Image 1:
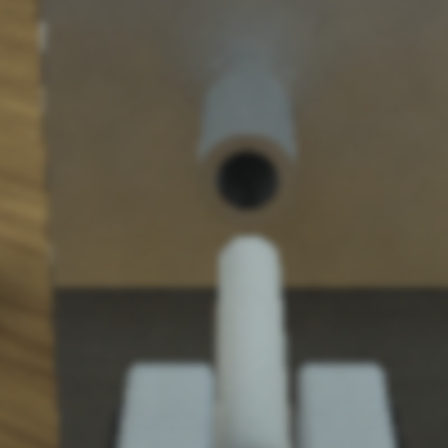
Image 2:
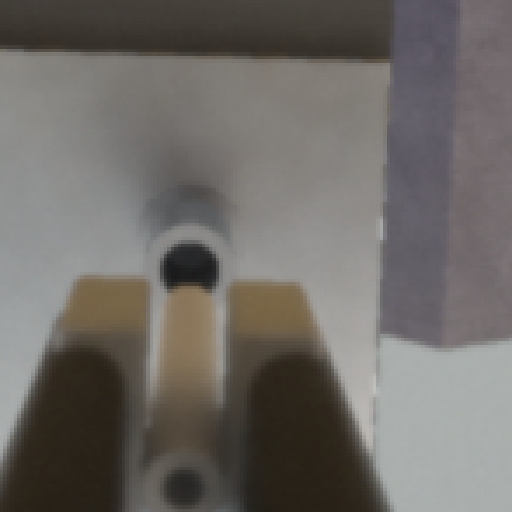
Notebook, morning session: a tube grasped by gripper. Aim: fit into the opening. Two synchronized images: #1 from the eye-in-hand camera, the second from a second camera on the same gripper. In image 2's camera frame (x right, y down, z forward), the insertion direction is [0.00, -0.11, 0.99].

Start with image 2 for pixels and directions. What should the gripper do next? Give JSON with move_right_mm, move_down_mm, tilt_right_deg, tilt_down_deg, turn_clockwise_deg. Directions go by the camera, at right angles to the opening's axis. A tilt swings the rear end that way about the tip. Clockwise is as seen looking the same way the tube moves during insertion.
{"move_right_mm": 0.1, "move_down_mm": -0.3, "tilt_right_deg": 0, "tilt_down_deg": 0, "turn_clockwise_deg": 0}
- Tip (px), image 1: (249, 264)
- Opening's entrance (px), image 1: (247, 180)
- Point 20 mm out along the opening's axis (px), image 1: (248, 245)
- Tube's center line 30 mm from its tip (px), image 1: (251, 400)
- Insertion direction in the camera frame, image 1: [-0.01, -0.37, 0.93]
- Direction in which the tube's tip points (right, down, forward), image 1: [-0.02, -0.38, 0.93]
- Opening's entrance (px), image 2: (189, 271)
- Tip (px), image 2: (188, 312)
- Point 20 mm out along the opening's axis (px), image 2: (189, 300)
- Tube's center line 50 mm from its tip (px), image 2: (185, 430)
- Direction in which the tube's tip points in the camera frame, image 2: [0.01, -0.11, 0.99]
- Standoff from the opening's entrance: 25.7 mm
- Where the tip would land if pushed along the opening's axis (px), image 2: (189, 273)
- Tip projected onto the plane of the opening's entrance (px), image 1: (248, 178)
